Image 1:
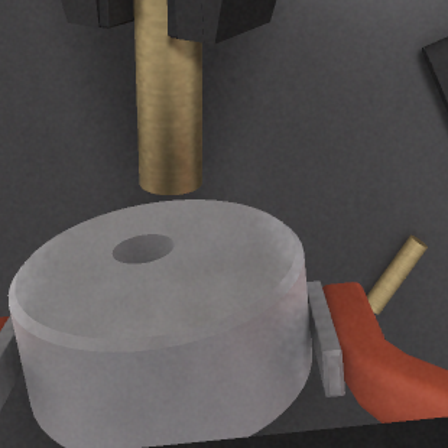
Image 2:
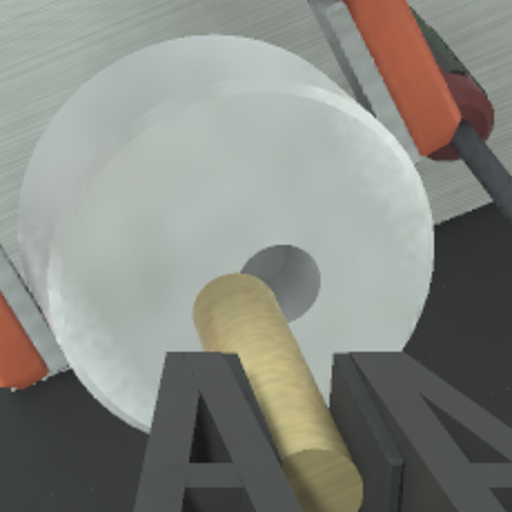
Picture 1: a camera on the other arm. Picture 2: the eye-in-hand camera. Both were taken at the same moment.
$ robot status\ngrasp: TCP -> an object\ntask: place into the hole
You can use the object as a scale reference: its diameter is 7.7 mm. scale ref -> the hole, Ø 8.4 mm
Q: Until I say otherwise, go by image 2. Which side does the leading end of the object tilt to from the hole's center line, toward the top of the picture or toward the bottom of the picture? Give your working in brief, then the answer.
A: Leading end at (234, 311)
30 mm back along its center line: (308, 482)
If it were straight, that would be at (351, 470)
The difference has a component of 11.8 px toward the bottom of the picture
At about 11.8 px/mm, that's 11.8 / 11.8 = 1.0 mm
Its rear end leans asin(1.0 / 30) = 2° that way, so its leading end points toward the top of the picture
So: up
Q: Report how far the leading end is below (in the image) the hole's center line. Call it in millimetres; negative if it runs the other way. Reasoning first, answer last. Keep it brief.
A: Leading end at (234, 311), hole at (278, 285)
Gap along the axis ≈ 11.8 mm
Pushed straight in, it lands at (198, 262)
Its miss has a component of 26.6 px toward the top of the picture
Scale that way ≈ 9.64 px/mm
Offset = 26.6 / 9.64 = 2.8 mm
So: -2.8
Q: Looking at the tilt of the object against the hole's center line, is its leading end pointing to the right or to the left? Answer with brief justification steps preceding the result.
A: Leading end at (234, 311)
30 mm back along its center line: (308, 482)
If it were straight, that would be at (351, 470)
The difference has a component of 41.5 px to the left
At about 12.6 px/mm, that's 41.5 / 12.6 = 3.3 mm
Its rear end leans asin(3.3 / 30) = 6° that way, so its leading end points to the right
So: right
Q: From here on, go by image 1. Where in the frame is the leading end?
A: (171, 182)
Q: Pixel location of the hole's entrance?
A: (143, 248)
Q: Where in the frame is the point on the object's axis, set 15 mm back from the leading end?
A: (169, 63)
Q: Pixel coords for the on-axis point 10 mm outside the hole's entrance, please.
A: (132, 180)
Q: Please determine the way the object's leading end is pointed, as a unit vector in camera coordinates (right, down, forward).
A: [-0.02, 0.94, 0.33]
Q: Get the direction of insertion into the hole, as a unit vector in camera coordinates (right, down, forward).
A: [0.10, 0.95, 0.31]
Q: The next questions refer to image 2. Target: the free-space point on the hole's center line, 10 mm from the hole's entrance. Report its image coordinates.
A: (313, 327)
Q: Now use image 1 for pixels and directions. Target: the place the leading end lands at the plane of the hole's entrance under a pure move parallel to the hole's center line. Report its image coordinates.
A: (182, 267)
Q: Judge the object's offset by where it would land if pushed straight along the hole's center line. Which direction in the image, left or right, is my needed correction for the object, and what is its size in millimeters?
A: Left, 4.7 mm
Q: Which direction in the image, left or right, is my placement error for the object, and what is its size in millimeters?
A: Right, 4.7 mm
